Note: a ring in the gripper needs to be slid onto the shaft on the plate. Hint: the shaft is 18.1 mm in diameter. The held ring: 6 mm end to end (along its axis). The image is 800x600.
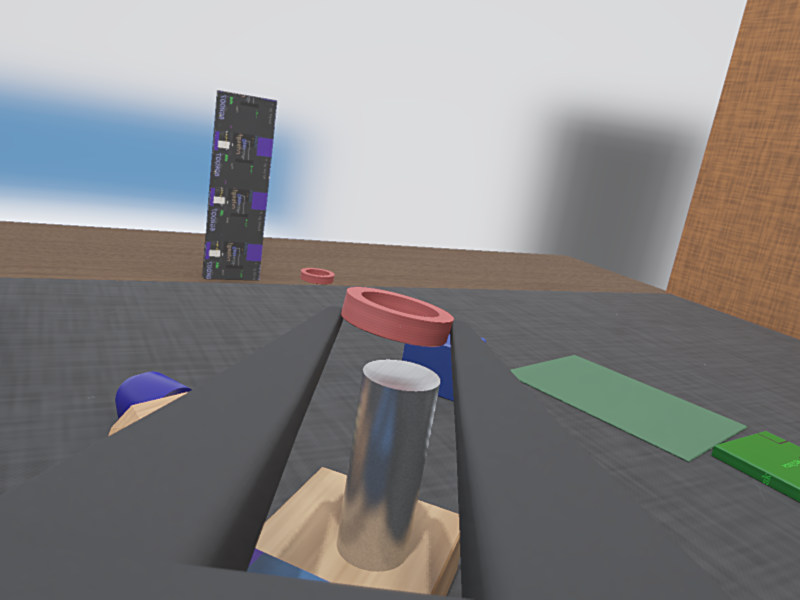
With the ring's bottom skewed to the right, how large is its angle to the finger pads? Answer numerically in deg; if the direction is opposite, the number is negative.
-9
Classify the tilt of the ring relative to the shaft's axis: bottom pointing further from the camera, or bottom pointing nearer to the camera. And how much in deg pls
5° nearer
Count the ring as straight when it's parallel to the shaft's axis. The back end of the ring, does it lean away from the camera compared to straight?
Yes
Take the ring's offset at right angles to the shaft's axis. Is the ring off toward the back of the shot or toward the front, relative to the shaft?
Toward the back
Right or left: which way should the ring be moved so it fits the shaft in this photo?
right
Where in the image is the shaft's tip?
x=401, y=374
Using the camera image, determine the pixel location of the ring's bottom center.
x=393, y=327
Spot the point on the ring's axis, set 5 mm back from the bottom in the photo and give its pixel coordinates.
x=399, y=307
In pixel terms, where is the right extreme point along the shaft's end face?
x=440, y=381
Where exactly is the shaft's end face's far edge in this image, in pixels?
x=403, y=361
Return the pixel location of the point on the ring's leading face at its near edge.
x=391, y=340
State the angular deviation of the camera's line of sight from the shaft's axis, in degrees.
68
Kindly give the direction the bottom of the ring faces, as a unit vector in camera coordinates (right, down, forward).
[-0.26, 0.95, 0.17]
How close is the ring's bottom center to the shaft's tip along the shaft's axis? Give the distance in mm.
10 mm
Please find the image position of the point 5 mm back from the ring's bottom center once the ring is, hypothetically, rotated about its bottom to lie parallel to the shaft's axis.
x=397, y=307
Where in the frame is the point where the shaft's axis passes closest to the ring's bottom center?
x=408, y=335
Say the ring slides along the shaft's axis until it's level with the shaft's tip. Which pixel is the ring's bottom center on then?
x=387, y=365
